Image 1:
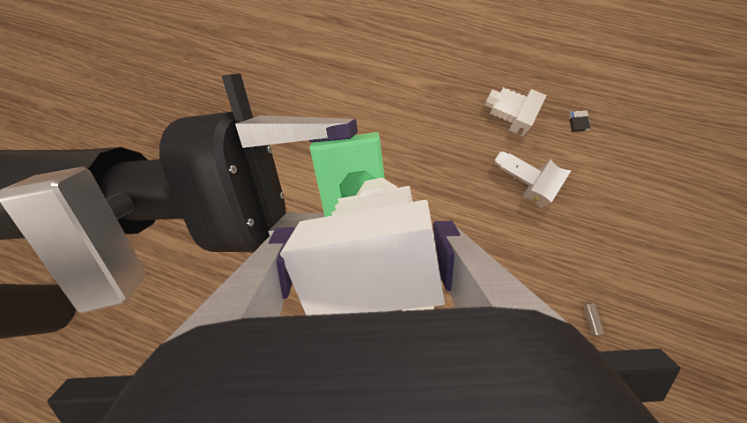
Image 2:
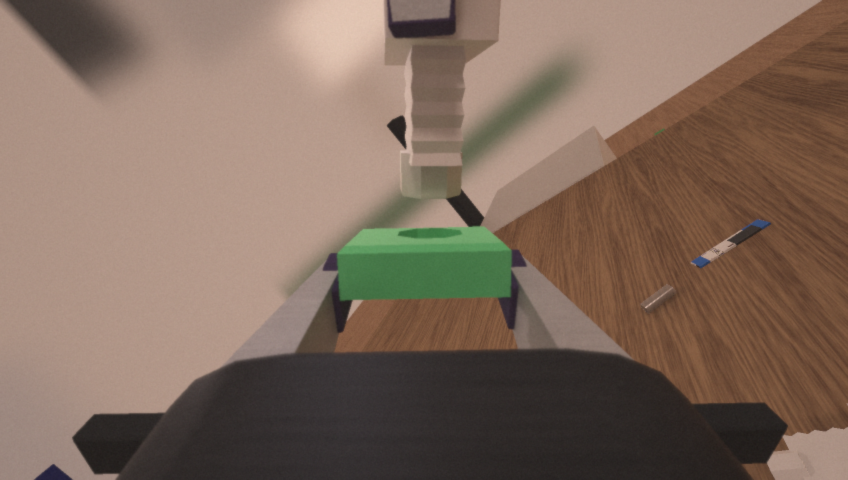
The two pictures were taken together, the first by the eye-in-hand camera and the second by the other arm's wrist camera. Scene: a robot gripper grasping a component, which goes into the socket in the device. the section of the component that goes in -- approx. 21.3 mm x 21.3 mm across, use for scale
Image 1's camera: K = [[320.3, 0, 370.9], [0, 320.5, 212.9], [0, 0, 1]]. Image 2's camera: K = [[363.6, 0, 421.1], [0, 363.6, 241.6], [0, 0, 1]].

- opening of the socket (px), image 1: (359, 190)
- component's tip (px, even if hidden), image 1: (378, 197)
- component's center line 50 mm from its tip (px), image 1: (368, 250)
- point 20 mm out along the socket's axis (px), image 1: (360, 204)
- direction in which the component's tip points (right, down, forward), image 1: [0.10, -0.45, 0.89]
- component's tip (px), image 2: (430, 193)
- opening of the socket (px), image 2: (429, 232)
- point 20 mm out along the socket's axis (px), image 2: (428, 174)
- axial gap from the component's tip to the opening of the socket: 13 mm
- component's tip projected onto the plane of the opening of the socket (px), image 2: (430, 228)
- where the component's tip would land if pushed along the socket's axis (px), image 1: (377, 188)
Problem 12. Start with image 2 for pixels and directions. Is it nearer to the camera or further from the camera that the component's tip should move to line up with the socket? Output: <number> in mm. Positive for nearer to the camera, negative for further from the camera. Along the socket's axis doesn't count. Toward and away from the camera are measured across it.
10
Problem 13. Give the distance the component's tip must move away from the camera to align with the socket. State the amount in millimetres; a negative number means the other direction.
-10
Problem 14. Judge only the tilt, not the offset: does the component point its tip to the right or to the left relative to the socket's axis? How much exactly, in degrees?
left, 1.4 degrees
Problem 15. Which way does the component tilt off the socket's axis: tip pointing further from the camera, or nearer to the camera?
further
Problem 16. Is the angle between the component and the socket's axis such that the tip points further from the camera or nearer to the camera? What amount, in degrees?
further, 7.9 degrees
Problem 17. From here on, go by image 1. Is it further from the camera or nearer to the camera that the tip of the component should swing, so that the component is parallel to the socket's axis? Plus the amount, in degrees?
further, 1.8 degrees
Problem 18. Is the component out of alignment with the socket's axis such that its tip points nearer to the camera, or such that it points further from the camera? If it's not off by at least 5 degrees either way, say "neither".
neither
